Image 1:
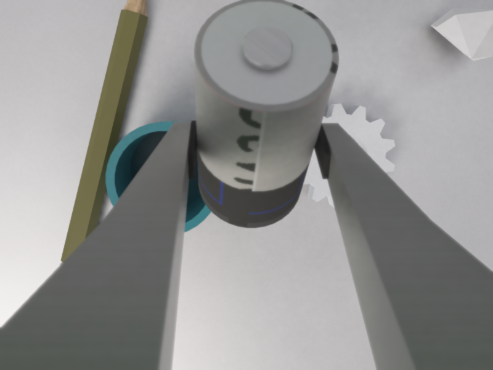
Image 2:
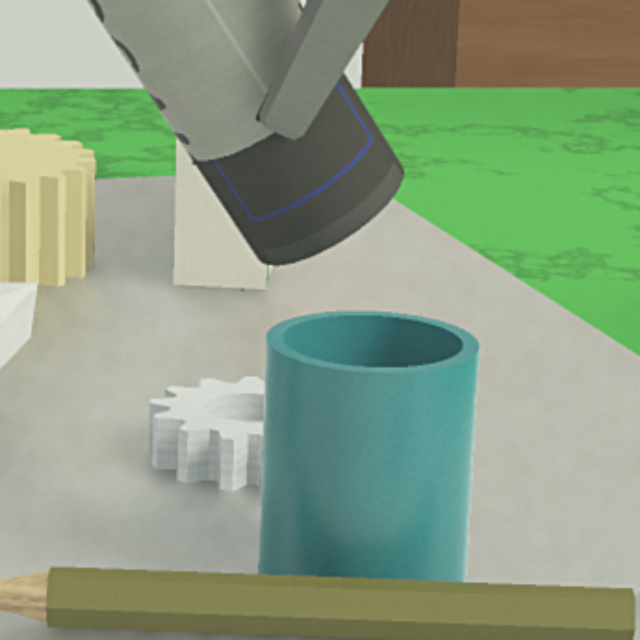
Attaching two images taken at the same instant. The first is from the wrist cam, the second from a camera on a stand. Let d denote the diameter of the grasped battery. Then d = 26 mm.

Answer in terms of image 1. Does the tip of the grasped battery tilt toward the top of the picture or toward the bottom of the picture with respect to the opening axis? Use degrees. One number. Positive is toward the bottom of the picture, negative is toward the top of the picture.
34
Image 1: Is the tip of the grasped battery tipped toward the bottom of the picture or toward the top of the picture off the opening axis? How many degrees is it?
Down, 34 degrees
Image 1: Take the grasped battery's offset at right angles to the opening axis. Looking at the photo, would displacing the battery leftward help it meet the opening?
Yes
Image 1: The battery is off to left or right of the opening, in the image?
Right
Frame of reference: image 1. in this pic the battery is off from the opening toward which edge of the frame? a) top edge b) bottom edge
a
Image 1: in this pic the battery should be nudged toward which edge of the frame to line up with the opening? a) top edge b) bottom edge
b
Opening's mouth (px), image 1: (163, 179)
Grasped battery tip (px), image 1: (250, 181)
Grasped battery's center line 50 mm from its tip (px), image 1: (267, 50)
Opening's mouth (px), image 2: (372, 340)
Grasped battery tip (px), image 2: (331, 214)
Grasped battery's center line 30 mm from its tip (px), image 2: (226, 51)
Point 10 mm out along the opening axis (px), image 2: (375, 274)
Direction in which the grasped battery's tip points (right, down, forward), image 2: [0.50, 0.75, 0.44]
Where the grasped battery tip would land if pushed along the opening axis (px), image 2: (327, 298)
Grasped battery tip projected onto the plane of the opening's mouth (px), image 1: (246, 175)
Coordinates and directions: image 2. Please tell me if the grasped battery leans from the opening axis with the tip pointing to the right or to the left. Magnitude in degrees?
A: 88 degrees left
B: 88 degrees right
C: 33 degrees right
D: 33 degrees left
C
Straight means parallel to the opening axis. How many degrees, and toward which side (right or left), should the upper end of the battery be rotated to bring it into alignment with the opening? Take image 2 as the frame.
33° to the right
